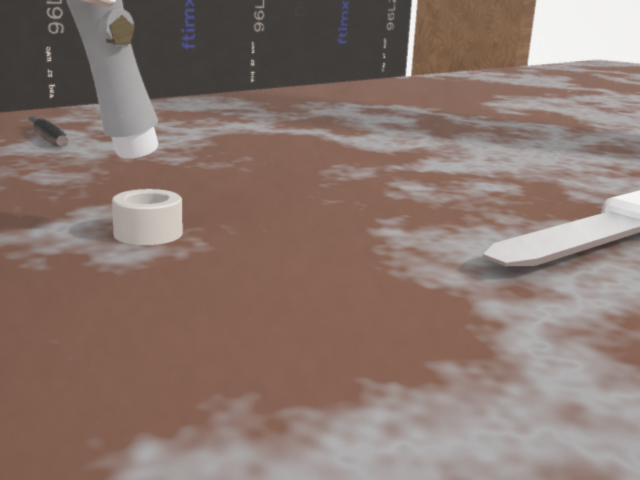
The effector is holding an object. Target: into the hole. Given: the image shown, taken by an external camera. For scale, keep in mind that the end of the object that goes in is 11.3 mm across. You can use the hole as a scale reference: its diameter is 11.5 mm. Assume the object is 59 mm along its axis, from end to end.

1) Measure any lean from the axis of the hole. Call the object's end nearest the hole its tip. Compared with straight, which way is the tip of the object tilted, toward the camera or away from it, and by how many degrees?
Away from the camera, 10°

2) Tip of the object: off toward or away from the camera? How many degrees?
Away, 10°

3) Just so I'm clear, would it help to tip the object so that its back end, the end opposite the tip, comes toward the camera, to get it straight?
No

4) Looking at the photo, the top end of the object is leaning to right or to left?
left

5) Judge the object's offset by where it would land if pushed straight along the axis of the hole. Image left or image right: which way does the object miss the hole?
Image left

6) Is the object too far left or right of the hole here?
left

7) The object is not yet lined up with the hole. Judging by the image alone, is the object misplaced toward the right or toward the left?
Toward the left
